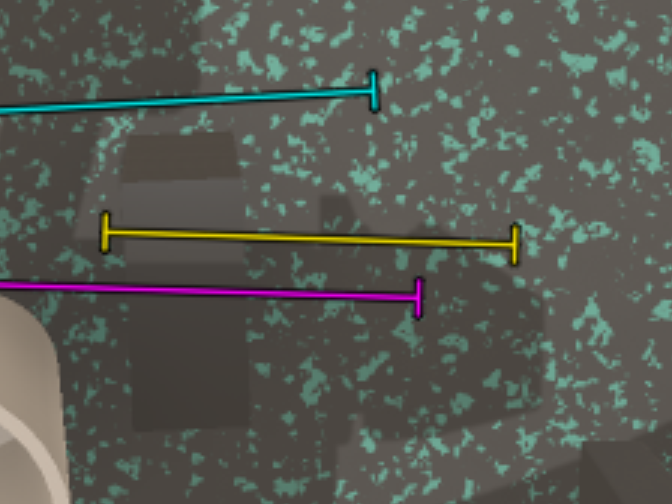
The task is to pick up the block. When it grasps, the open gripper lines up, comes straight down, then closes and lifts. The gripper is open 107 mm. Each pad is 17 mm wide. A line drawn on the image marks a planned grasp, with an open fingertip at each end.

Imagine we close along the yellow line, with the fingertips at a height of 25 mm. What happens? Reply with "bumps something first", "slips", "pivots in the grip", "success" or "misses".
success
